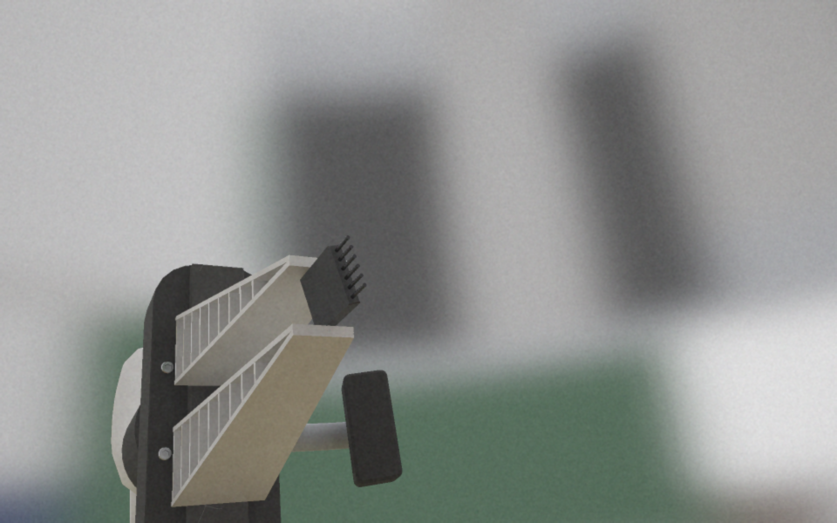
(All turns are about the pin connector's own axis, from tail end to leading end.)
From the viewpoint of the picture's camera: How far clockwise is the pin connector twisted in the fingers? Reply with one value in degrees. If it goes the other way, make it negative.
-15
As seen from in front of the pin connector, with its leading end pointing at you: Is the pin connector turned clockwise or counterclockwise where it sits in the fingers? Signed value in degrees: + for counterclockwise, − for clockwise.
+15
